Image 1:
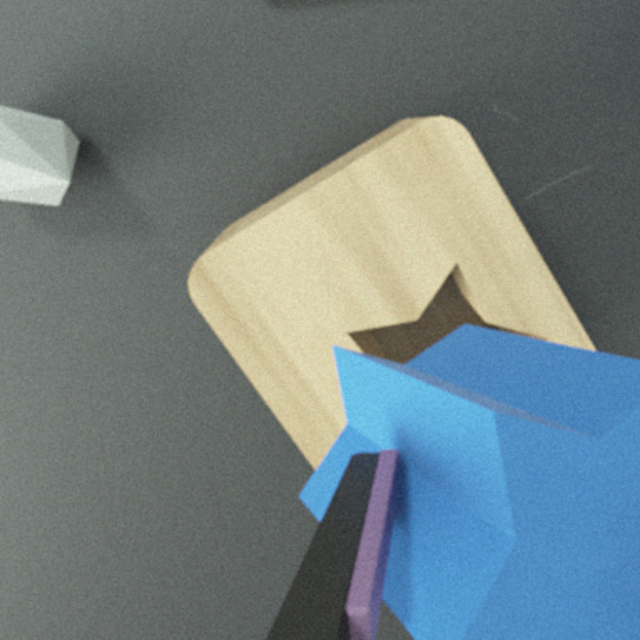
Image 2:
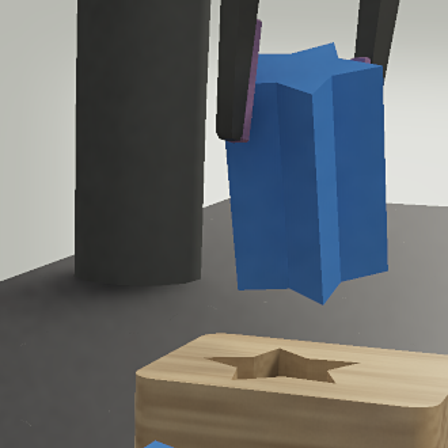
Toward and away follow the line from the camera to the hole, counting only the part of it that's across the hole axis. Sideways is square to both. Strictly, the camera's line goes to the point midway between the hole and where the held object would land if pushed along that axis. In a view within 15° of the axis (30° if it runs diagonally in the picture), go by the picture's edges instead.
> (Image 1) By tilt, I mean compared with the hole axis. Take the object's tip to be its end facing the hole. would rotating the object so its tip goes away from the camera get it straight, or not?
no
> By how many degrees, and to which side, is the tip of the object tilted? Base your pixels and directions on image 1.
17.9° to the left
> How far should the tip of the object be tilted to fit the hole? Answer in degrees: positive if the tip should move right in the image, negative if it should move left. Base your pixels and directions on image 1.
+17.9°
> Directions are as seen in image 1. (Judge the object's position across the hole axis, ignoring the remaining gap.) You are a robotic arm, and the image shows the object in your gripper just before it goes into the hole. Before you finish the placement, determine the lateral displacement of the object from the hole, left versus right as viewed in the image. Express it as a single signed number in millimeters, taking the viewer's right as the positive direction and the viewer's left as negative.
-10.7 mm
